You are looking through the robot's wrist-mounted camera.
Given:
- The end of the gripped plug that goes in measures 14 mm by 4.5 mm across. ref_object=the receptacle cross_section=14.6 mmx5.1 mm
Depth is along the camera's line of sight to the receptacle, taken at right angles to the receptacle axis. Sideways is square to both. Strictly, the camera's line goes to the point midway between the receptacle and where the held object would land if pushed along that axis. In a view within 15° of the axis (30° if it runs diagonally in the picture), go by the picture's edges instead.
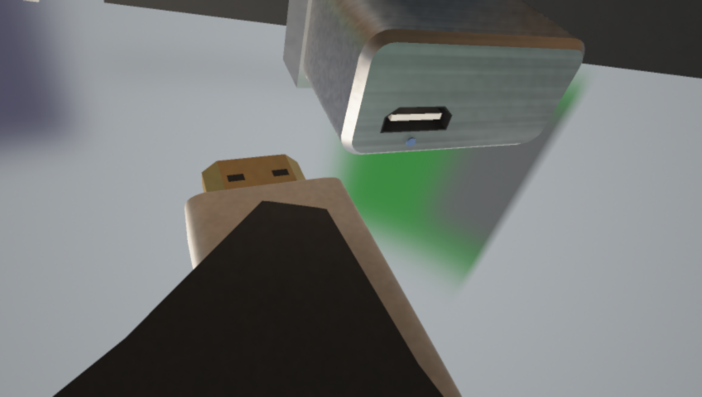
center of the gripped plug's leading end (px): [251, 168]
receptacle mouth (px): [418, 119]
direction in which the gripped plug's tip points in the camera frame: [-0.38, -0.67, 0.64]
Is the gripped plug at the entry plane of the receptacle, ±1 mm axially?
no
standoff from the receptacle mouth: 1.23 cm
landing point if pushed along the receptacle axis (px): [236, 120]
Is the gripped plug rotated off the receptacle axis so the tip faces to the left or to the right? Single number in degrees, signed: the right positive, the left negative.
-2
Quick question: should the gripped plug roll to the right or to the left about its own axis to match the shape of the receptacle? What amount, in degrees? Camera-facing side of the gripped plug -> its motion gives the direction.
right, 1°
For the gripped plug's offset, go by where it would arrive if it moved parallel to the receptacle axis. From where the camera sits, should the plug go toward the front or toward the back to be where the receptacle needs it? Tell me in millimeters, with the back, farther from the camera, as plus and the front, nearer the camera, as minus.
+20.2 mm
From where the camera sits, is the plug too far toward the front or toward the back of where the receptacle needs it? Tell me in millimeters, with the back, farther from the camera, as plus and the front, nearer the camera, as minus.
-20.2 mm
